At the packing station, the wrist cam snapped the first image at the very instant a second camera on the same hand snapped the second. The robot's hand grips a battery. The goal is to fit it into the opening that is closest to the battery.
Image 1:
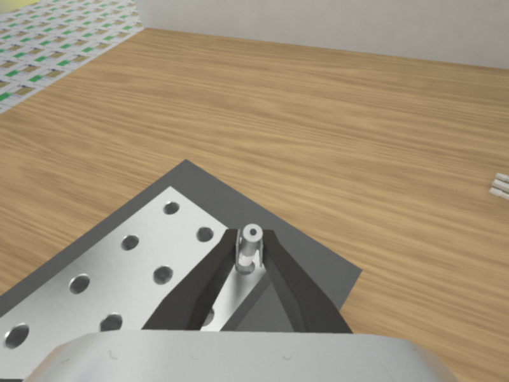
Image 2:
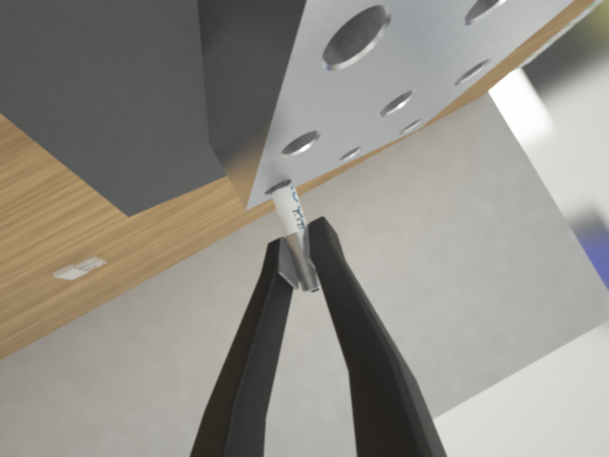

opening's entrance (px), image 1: x=244, y=265
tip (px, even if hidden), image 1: x=245, y=258
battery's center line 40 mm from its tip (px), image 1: x=252, y=235
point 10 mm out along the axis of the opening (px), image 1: x=243, y=259
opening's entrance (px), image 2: x=277, y=187
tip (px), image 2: x=282, y=190
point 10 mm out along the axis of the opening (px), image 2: x=289, y=208
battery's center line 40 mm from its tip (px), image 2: x=311, y=279
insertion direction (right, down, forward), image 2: [-0.48, -0.87, 0.05]
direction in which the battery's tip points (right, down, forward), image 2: [-0.31, -0.95, 0.09]
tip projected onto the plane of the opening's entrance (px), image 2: x=281, y=188
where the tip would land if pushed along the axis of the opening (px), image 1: x=245, y=259
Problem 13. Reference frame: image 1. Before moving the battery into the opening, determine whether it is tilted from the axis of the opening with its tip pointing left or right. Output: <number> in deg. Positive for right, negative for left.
-8
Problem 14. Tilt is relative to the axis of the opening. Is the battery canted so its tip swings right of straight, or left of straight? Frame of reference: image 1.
Left
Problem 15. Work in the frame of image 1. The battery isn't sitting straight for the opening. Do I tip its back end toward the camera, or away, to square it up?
Away
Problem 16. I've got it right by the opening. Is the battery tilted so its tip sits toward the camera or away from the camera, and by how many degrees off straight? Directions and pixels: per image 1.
Tip away from the camera, 8°
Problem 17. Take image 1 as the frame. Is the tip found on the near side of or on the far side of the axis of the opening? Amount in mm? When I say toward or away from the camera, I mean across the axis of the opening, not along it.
far side, 4.3 mm
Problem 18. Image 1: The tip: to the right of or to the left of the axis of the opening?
right
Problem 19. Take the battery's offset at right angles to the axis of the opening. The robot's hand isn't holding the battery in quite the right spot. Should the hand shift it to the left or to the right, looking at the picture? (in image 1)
It should shift it to the left.
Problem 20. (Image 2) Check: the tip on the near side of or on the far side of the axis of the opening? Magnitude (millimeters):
far side, 4.1 mm
